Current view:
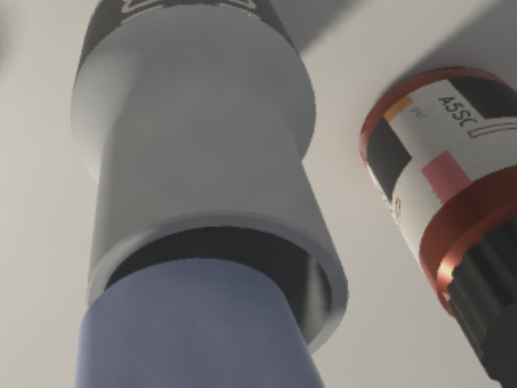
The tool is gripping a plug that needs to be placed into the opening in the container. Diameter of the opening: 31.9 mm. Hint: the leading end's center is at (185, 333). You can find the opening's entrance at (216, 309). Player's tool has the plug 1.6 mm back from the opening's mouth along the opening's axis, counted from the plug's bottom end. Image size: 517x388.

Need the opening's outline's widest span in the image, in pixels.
230
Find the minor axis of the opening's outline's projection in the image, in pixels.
150
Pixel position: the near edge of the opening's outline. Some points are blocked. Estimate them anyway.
(209, 226)
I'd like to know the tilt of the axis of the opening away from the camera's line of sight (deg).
55
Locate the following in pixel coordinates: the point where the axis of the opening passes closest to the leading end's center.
(217, 319)
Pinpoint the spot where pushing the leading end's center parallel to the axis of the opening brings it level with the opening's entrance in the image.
(184, 322)
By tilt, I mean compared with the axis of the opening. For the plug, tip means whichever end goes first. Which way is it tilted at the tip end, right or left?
left
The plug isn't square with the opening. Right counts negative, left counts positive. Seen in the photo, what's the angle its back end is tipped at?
-6°
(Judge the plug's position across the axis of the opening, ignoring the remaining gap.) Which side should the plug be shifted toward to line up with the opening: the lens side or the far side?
the lens side
